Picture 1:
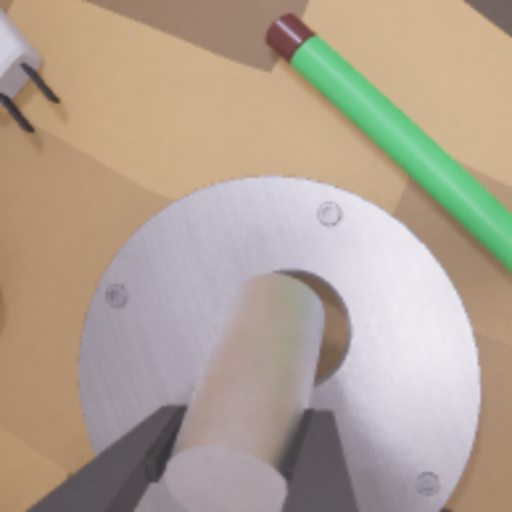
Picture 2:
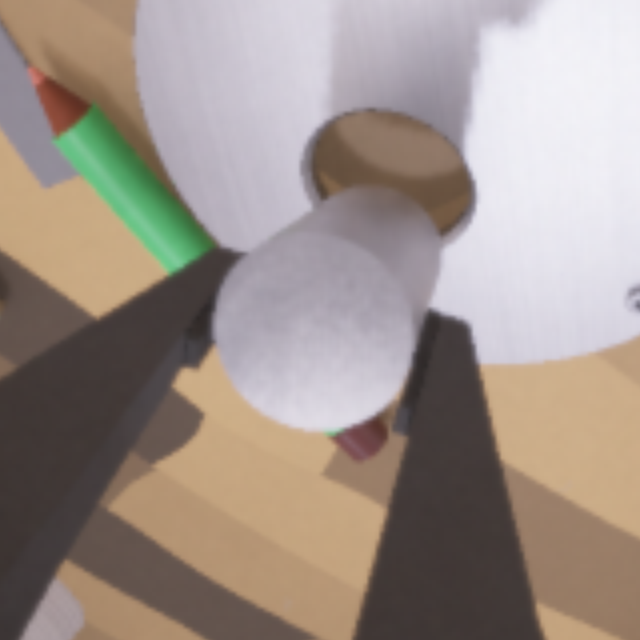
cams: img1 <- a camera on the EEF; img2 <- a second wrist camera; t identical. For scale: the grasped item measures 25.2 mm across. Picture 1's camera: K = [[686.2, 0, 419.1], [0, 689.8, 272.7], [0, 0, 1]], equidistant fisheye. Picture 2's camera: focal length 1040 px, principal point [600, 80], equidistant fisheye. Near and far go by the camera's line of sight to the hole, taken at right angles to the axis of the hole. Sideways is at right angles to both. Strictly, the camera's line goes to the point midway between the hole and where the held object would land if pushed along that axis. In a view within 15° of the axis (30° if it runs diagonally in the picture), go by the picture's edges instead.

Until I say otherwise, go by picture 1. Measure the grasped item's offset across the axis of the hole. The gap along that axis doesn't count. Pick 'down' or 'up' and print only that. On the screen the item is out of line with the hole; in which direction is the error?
up

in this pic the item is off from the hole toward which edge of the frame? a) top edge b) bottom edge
a

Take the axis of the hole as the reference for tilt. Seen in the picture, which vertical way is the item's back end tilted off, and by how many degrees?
Down, 33°
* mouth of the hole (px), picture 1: [291, 330]
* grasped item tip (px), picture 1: [276, 315]
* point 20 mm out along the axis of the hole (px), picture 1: [276, 337]
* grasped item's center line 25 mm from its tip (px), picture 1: [257, 380]
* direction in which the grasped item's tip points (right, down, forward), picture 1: [0.01, -0.54, 0.84]
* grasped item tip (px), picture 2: [371, 255]
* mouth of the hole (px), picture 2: [387, 186]
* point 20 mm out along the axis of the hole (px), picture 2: [358, 257]
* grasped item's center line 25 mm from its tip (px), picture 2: [350, 283]
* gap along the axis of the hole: 14 mm
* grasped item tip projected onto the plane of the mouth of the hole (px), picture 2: [390, 208]
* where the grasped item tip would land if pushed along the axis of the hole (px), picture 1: [286, 312]
